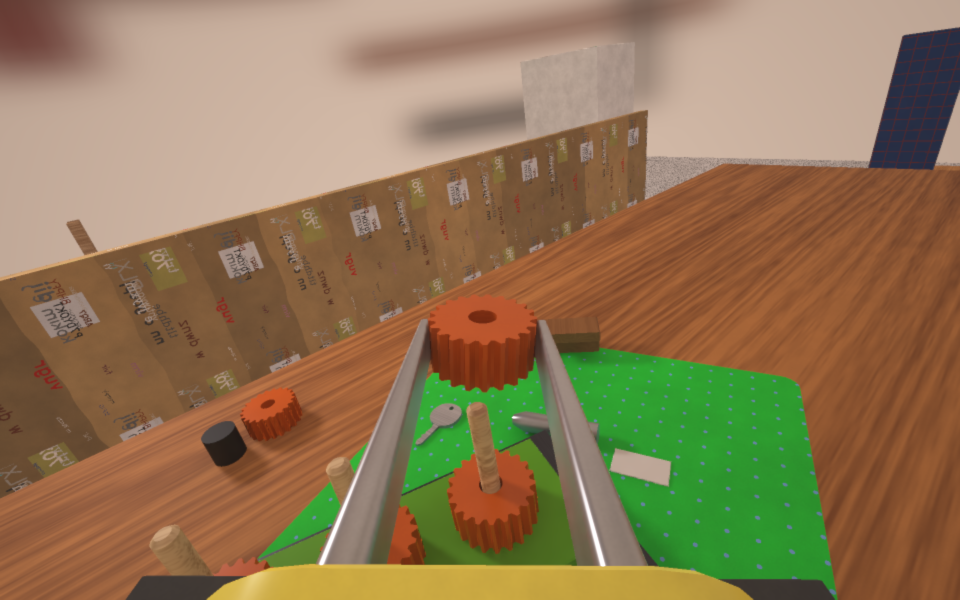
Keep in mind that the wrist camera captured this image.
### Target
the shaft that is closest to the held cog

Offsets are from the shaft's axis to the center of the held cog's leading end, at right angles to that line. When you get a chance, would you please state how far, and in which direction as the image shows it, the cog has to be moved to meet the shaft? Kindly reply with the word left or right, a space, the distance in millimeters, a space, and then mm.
left 6 mm
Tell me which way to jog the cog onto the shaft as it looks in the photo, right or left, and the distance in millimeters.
Left, 6 millimeters
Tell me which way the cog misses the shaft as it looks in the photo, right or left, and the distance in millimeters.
Right, 6 millimeters
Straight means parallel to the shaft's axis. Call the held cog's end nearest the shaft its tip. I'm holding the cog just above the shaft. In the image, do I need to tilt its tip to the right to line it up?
Yes
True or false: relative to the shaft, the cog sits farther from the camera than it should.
True
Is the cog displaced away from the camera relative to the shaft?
Yes
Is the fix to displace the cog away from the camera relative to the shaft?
No
